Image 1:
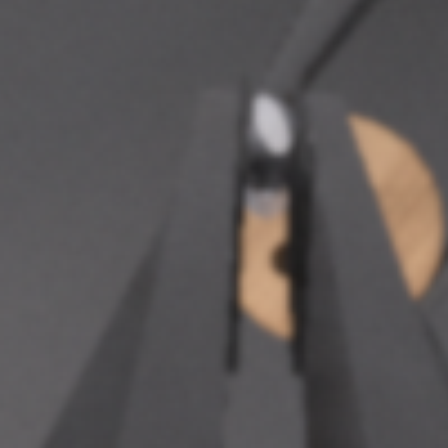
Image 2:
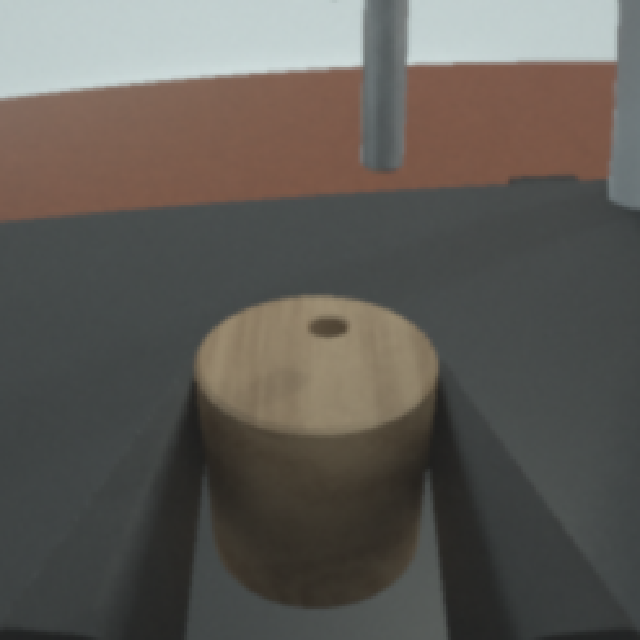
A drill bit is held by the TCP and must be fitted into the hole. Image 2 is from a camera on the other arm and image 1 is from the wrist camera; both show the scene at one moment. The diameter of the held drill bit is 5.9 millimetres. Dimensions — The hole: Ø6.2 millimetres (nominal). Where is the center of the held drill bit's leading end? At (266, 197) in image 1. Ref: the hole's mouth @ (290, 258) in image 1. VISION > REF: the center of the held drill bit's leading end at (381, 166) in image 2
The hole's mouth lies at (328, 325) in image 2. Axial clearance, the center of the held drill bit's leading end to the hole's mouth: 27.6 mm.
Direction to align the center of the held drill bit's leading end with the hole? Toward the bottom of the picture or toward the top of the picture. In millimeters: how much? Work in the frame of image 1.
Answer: down, 6.6 mm
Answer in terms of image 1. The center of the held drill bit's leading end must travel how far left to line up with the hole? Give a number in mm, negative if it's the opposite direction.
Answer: -4.1
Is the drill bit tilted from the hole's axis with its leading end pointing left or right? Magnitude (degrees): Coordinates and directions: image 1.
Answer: 0°
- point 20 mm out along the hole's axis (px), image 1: (293, 248)
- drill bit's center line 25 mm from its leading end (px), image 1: (267, 175)
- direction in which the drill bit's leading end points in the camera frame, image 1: [-0.04, 0.18, 0.98]
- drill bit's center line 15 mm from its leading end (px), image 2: (384, 61)
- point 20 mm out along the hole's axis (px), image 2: (329, 208)
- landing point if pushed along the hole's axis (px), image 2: (375, 335)
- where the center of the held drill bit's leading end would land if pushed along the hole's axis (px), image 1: (264, 216)
